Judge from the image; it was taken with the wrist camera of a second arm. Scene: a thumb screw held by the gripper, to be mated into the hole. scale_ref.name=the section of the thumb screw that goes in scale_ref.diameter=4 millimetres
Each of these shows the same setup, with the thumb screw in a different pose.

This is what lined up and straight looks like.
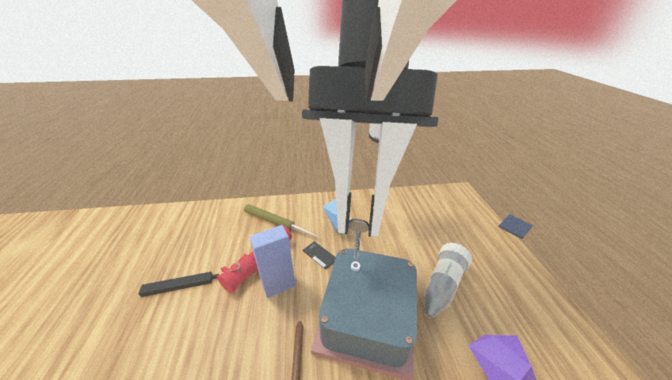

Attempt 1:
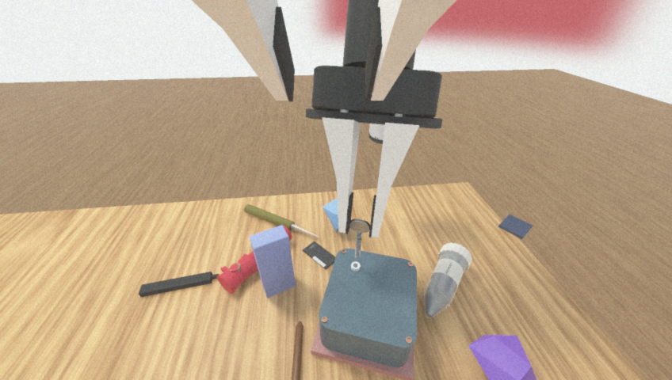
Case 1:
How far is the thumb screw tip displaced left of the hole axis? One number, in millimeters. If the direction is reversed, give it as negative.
-1.1

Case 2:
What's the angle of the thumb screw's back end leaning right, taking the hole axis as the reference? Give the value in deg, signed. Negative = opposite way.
0

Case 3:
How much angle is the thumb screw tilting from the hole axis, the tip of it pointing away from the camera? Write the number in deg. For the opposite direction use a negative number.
0

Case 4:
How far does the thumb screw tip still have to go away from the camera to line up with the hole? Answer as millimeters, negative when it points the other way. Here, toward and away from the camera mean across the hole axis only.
0.0

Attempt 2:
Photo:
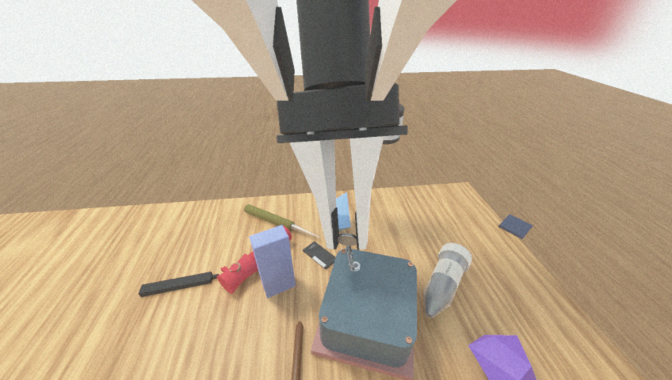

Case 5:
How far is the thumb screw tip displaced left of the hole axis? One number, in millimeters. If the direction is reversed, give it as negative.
+2.4

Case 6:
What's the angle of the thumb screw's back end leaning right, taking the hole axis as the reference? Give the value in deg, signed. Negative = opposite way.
-9

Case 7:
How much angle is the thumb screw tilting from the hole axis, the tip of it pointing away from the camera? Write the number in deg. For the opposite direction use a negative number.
0

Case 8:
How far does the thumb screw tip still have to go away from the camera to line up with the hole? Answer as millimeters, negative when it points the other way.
+5.9

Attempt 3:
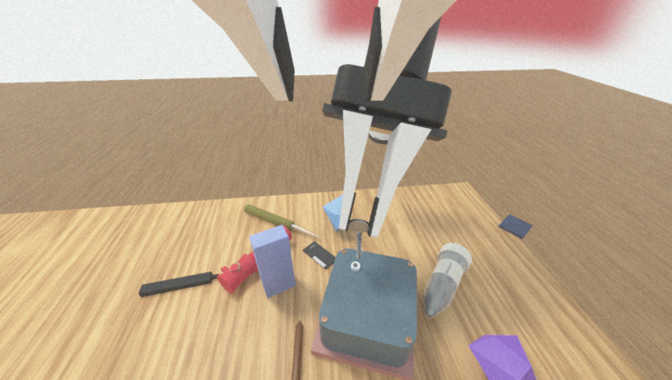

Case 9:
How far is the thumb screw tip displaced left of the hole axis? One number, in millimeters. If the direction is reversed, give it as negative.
-2.6

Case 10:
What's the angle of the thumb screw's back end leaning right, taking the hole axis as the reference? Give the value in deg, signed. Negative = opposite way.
-4

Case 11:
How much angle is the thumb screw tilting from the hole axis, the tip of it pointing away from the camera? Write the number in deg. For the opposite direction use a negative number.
0

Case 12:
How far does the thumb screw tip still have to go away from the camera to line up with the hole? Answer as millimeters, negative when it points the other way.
+0.8
